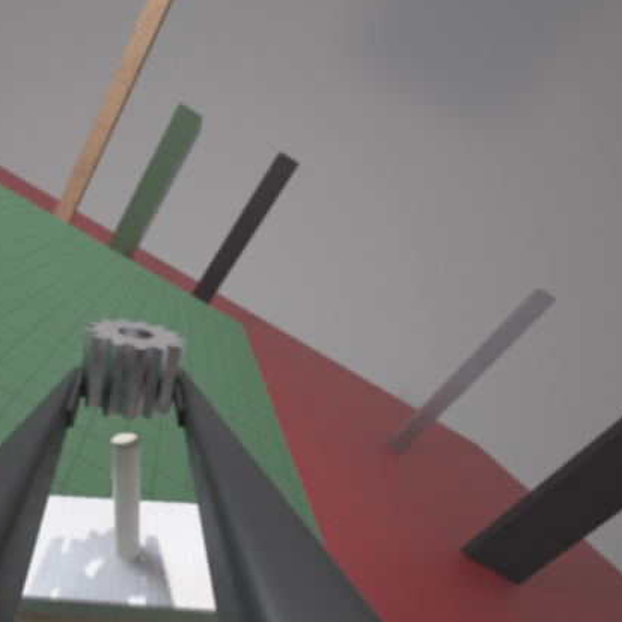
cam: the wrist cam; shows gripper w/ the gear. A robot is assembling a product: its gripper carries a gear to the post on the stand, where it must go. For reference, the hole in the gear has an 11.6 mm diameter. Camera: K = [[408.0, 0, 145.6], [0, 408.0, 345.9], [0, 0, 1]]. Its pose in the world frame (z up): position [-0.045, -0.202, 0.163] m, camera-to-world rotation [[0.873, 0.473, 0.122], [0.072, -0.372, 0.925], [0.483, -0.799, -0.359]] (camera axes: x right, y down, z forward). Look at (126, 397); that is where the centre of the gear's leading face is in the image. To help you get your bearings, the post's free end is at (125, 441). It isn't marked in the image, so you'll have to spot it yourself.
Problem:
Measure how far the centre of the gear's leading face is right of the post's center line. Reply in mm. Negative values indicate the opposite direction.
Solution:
0.3
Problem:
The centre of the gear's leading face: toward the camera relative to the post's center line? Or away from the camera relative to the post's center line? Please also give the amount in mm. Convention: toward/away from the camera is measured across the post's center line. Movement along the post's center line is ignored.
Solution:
Away, 8.1 mm
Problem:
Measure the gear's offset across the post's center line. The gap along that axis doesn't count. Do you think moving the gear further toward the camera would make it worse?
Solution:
No
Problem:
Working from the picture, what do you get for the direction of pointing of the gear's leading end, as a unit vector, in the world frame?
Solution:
[0.35, -0.09, -0.93]
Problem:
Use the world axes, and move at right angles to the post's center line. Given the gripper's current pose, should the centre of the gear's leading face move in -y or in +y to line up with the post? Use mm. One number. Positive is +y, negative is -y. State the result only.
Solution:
-8.1
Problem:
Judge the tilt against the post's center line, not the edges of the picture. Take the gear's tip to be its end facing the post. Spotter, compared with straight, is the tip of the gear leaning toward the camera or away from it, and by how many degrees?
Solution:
Toward the camera, 4°
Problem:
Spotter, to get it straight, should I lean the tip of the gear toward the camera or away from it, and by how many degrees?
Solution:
Away from the camera, 4°
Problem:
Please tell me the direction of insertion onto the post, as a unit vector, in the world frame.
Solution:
[0.48, 0.00, -0.88]
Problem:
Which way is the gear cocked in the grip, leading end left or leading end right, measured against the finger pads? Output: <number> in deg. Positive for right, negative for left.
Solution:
-9
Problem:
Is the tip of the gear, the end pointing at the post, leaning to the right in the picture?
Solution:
No
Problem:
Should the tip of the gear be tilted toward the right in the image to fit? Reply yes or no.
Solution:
yes
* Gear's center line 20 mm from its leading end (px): (134, 340)
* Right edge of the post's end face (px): (140, 441)
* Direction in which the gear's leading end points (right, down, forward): [-0.16, 0.94, 0.30]
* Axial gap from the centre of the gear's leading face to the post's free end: 11.8 mm
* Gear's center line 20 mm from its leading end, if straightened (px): (125, 341)
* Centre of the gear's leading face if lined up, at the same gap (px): (125, 410)
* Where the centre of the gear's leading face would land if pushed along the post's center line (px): (126, 427)
